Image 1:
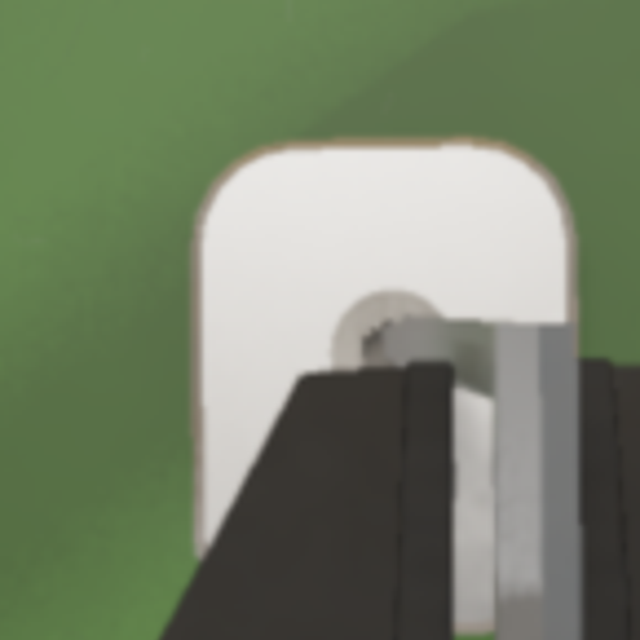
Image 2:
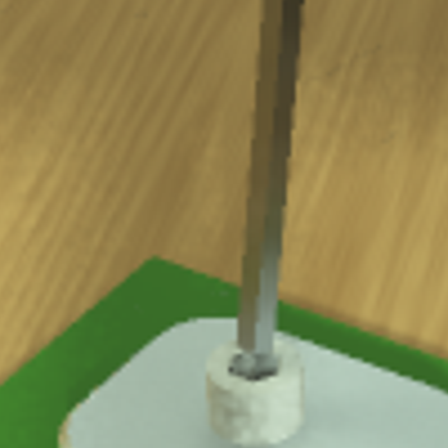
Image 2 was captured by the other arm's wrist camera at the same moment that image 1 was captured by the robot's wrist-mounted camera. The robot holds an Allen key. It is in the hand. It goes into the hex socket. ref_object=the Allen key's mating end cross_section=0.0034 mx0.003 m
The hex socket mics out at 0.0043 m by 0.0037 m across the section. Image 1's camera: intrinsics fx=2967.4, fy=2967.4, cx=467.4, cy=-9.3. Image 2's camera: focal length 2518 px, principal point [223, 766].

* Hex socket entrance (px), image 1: [392, 351]
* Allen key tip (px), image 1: [406, 341]
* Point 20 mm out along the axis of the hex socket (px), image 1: [384, 340]
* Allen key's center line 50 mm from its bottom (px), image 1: [474, 356]
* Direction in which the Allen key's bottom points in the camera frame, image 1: [-0.08, 0.10, 0.99]
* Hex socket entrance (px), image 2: [254, 365]
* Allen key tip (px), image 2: [254, 345]
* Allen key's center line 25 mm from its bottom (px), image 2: [278, 57]
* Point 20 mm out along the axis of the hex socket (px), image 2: [251, 145]
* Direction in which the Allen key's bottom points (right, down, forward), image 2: [-0.06, 0.73, 0.68]
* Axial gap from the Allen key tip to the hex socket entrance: 1.2 mm
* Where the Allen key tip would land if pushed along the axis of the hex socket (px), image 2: [254, 357]
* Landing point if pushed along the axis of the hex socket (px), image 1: [406, 342]
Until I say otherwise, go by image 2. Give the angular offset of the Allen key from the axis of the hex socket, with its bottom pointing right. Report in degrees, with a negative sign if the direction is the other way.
-5
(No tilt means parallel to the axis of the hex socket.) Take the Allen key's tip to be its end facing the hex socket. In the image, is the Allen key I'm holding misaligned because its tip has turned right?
No
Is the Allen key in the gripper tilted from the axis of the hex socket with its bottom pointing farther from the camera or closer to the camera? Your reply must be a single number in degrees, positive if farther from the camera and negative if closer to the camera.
-2
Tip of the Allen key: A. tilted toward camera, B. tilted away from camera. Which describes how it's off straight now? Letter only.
A
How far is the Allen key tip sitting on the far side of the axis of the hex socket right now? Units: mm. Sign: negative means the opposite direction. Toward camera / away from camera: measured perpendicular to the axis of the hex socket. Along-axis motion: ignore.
1.1
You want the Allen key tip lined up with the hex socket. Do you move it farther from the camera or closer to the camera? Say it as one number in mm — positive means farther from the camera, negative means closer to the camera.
-1.1
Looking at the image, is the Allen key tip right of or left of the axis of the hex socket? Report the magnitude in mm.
0.0 mm
